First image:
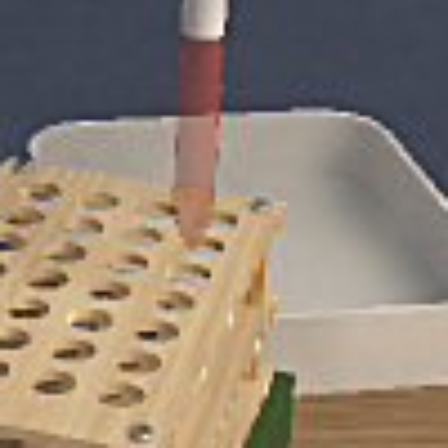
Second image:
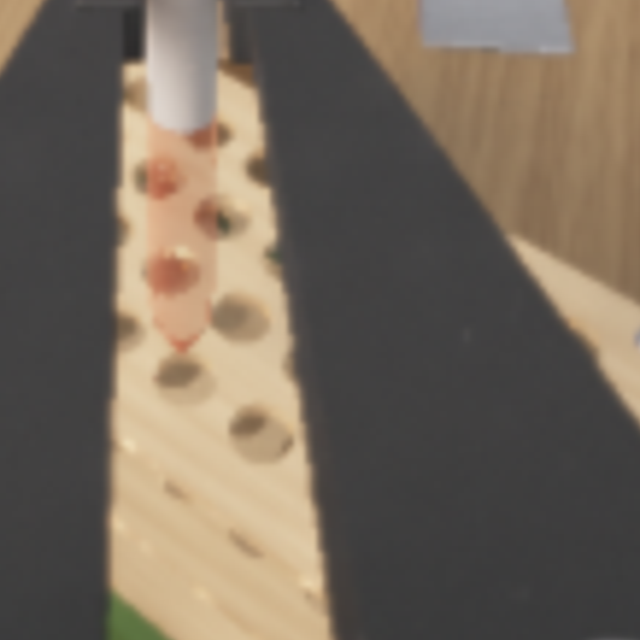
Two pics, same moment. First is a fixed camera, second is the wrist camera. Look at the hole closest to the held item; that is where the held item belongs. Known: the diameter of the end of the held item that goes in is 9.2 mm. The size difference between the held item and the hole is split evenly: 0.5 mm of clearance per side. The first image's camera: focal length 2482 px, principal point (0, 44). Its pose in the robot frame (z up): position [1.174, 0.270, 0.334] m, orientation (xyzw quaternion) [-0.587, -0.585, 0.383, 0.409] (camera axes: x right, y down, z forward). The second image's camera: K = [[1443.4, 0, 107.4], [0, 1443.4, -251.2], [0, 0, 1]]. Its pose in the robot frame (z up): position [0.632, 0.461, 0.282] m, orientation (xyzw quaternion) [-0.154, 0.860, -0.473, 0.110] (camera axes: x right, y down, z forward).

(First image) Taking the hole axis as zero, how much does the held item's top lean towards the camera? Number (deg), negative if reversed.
-1

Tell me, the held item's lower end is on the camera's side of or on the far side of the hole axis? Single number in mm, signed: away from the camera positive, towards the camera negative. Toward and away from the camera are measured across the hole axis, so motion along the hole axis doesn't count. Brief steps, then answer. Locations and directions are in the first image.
The first image: tip at (190, 248), hole at (172, 301)
The second image: tip at (181, 347), hole at (185, 379)
Let g be the gap along the axis, d the offset away from the first image's camera, and s the offset to the right in the first image
s ≈ 3.4 mm
In the first image it looks 12.0 mm out along the axis: 0.89 g + 0.46 d = 12.0
In the second image it looks -0.6 mm across the axis (right is positive): 0.89 d - 0.45 s = -0.6
Solving: g = 12.9 mm, d = 1.0 mm
Answer: 1.0

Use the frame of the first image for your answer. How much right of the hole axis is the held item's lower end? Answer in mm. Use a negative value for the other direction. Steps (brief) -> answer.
Tip at (190, 248), hole at (172, 301)
Gap along the axis ≈ 13.0 mm
Pushed straight in, it lands at (187, 300)
Its miss has a component of 15.3 px right
Scale that way ≈ 4.48 px/mm
Offset = 15.3 / 4.48 = 3.4 mm
Answer: 3.4

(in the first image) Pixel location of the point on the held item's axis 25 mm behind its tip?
(196, 144)

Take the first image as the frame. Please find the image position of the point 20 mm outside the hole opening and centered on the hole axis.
(177, 220)

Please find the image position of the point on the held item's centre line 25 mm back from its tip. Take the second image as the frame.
(182, 238)

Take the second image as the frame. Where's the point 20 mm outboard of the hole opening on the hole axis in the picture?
(184, 298)

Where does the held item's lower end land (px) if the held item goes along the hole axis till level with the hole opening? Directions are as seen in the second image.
(182, 399)
